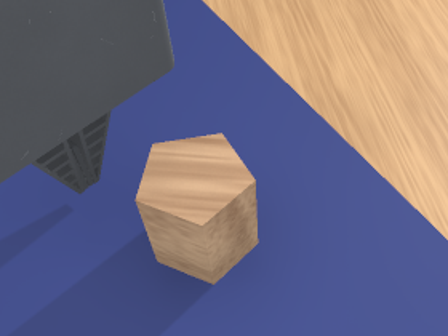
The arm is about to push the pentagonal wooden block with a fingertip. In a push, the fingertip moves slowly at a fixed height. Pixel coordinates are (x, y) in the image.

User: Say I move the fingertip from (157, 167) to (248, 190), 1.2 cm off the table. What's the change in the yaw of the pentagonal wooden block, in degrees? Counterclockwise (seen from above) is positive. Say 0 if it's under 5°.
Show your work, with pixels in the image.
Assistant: In the image, it goes mostly right.
The center of mass is at (200, 209). Projected to the push's height, it's at (202, 222).
The push's line passes above the center of mass.
Pushing right, above the center of mass, turns it clockwise.
Answer: -53
